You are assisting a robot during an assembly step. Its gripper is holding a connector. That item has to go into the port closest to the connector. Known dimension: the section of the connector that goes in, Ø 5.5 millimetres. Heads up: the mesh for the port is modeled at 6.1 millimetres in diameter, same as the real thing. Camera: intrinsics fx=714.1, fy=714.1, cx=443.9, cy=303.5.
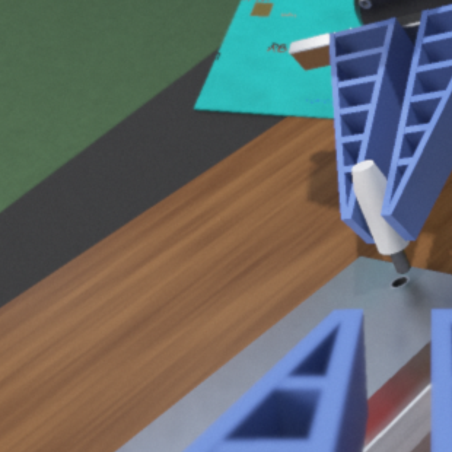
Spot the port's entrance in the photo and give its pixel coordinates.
[399, 282]
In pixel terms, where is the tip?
[404, 270]
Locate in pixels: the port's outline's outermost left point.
[391, 285]
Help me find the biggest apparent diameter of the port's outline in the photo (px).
17 px
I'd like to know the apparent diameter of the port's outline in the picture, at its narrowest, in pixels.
8 px
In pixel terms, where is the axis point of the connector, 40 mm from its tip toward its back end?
[364, 171]
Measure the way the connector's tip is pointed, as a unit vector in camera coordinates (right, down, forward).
[0.29, 0.79, 0.54]
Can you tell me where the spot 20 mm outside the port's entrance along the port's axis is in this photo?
[377, 235]
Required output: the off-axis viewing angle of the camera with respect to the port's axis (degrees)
62.2°
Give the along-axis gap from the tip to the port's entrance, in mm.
3 mm
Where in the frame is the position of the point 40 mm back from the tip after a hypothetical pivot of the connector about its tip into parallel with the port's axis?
[359, 172]
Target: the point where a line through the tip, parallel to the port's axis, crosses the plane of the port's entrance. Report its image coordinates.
[407, 277]
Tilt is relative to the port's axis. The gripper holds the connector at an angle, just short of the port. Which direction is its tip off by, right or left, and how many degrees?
Left, 2.4 degrees
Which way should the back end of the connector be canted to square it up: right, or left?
It should be canted left.
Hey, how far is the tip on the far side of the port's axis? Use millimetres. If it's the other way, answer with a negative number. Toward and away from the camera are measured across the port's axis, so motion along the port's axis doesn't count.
1
